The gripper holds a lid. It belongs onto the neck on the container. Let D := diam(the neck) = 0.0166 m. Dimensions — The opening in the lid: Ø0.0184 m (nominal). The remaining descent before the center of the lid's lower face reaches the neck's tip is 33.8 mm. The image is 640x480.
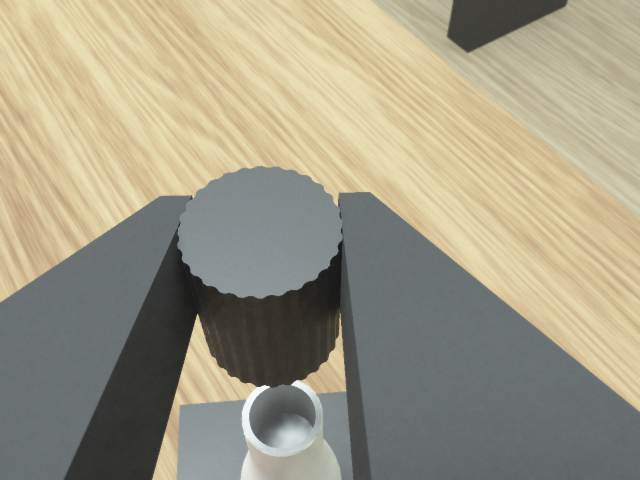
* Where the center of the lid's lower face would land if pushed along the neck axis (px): (282, 405)
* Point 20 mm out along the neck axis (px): (276, 372)
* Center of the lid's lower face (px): (272, 325)

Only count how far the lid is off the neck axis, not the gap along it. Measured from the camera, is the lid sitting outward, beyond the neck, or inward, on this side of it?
Outward

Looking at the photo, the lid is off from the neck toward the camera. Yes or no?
No
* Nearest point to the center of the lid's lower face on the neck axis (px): (271, 336)

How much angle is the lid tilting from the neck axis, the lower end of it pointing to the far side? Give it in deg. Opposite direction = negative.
0
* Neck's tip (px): (282, 415)
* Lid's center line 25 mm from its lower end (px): (261, 233)
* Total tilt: 0°
